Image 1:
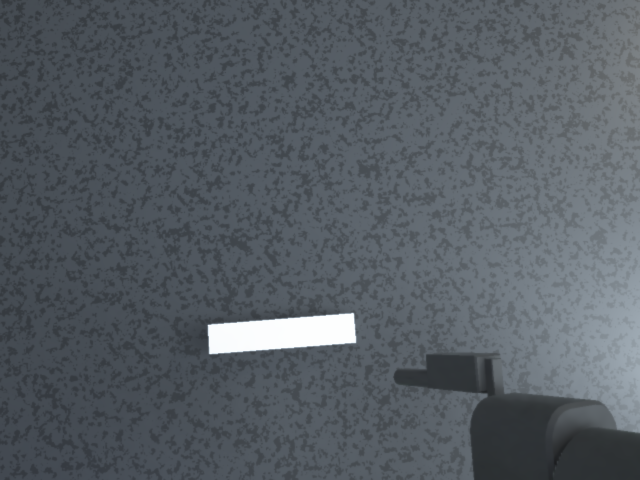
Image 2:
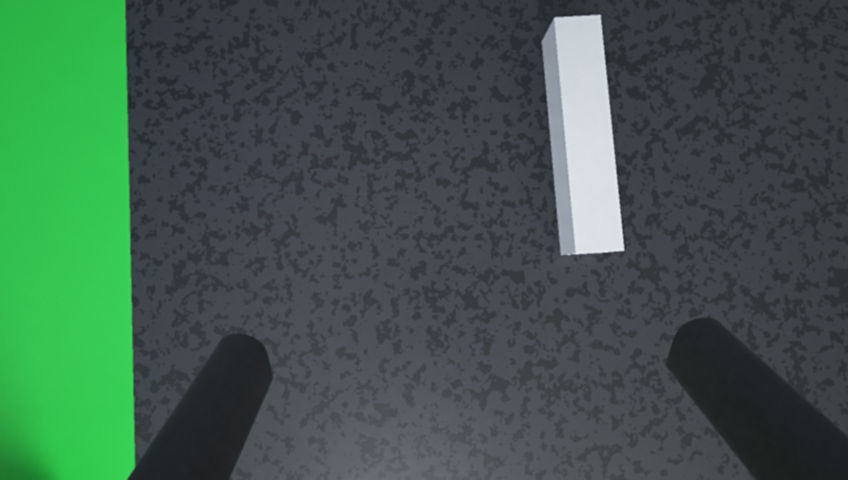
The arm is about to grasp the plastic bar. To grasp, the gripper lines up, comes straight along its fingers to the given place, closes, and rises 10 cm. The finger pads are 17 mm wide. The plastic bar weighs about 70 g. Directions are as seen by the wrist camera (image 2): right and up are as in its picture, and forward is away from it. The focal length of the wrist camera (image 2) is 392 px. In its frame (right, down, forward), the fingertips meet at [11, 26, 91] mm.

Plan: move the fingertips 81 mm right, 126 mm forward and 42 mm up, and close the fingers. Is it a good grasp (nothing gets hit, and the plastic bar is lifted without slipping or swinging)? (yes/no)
yes

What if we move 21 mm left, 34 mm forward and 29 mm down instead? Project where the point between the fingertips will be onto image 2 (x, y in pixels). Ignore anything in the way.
[390, 412]

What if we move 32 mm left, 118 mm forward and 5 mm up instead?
[383, 277]

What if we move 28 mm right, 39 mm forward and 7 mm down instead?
[541, 338]

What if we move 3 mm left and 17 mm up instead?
[455, 278]

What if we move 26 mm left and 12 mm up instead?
[358, 300]
